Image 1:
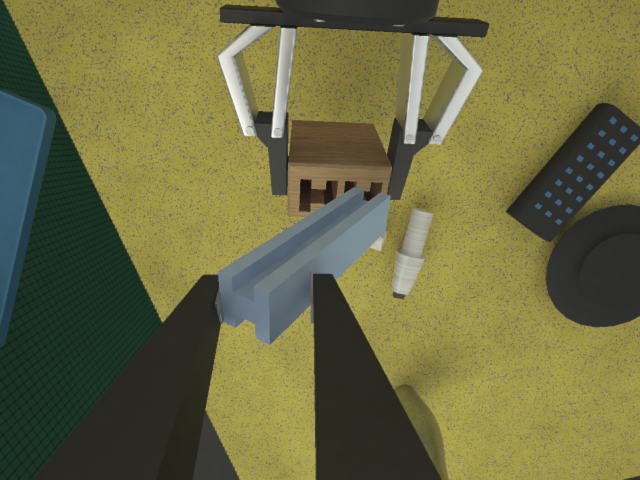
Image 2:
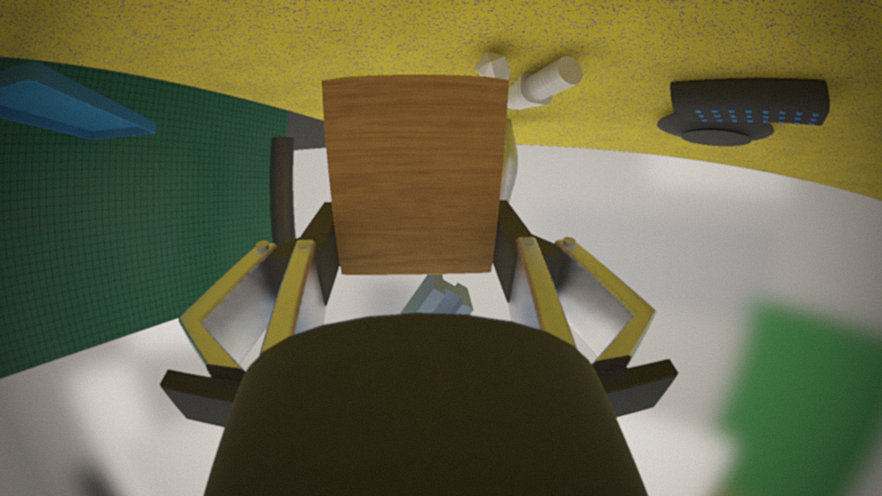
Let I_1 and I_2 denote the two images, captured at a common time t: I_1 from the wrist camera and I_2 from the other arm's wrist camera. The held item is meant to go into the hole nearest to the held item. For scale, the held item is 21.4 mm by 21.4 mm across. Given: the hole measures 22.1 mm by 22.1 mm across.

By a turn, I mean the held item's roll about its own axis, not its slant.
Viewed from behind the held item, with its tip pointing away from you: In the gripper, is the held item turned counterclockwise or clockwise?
clockwise
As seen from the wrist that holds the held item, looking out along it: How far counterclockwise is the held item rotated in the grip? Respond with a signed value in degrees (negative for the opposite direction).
-3
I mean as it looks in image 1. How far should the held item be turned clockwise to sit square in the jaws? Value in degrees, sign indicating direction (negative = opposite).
-3
